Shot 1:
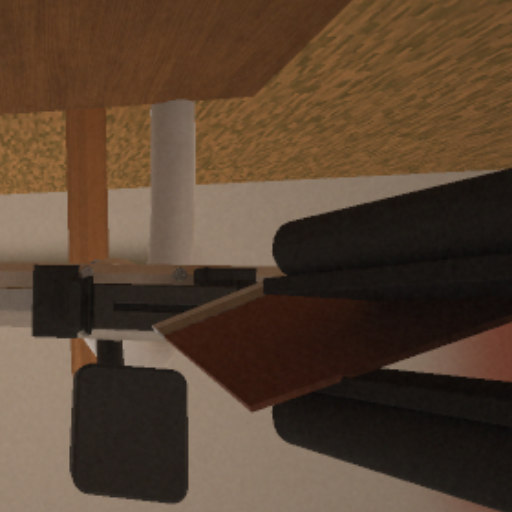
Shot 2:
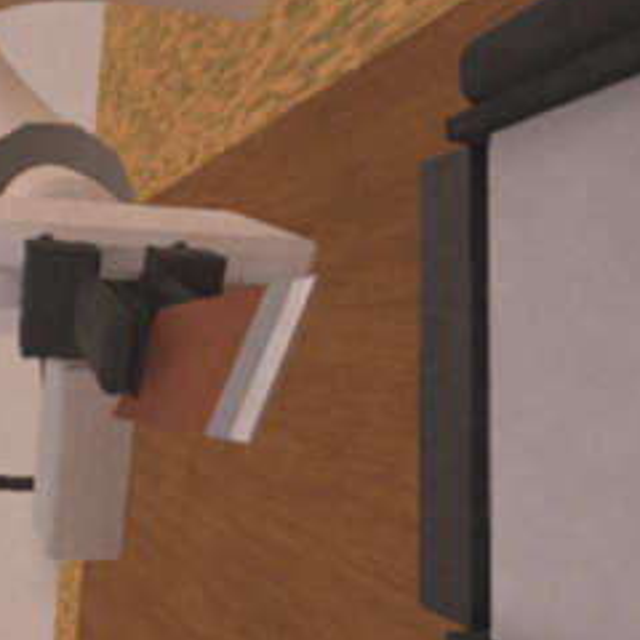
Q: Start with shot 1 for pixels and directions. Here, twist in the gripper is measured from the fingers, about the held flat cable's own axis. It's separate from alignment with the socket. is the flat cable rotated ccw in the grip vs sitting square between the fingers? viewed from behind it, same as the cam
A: yes

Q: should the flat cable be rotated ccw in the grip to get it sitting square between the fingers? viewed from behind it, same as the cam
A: no

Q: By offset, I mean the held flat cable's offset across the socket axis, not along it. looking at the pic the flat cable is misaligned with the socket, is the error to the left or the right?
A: to the right

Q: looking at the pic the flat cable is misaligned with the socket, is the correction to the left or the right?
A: to the left

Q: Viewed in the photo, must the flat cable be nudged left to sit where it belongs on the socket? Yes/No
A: Yes

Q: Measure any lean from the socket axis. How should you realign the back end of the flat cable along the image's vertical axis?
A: Tilt it up

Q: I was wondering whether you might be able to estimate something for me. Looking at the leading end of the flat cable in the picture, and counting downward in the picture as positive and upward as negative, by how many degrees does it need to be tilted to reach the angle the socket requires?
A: +5°

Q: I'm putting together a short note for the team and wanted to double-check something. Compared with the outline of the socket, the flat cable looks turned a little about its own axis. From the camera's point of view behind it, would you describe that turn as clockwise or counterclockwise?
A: Counterclockwise

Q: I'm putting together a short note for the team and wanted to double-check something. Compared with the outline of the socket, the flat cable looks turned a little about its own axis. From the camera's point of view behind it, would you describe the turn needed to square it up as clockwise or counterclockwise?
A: Clockwise

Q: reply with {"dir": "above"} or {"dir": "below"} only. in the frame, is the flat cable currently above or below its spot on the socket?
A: {"dir": "above"}

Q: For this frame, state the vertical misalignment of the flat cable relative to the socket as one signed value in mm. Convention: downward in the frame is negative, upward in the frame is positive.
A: +2.1 mm
